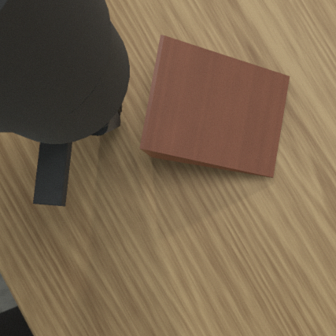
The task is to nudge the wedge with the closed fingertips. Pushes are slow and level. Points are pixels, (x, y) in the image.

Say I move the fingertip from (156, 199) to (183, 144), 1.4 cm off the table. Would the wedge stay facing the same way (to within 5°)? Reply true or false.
true
